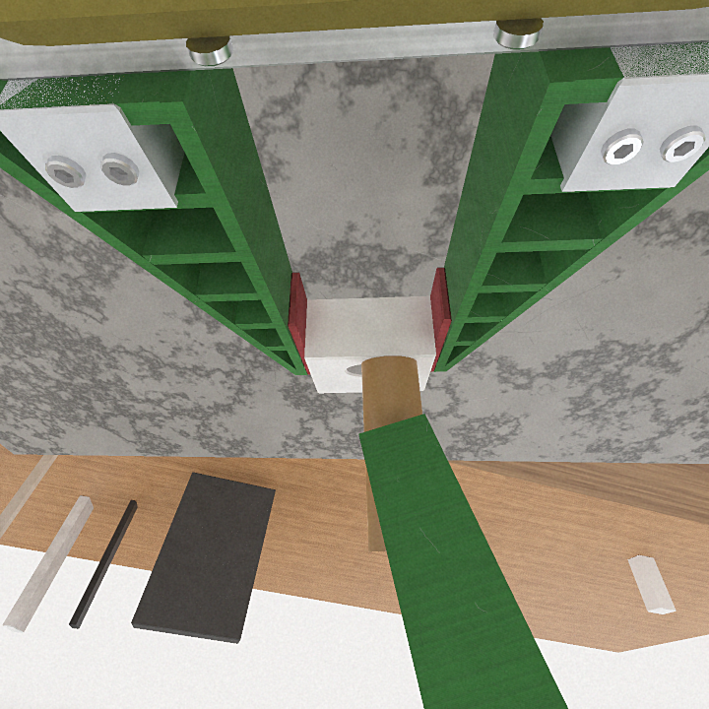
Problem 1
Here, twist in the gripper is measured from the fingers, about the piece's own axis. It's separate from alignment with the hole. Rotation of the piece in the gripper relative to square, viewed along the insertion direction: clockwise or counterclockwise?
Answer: Clockwise

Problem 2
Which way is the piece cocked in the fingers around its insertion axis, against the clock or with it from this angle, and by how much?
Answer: With the clock, 6.3°

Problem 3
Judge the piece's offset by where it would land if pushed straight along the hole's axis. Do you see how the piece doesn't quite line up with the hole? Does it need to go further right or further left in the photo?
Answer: It needs to go further left.

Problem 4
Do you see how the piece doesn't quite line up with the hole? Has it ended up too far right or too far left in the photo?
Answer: It's ended up too far right.

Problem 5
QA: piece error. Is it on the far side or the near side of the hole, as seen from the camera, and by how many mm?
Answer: Near side, 6.4 mm

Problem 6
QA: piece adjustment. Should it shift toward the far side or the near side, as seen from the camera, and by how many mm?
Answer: Far side, 6.4 mm
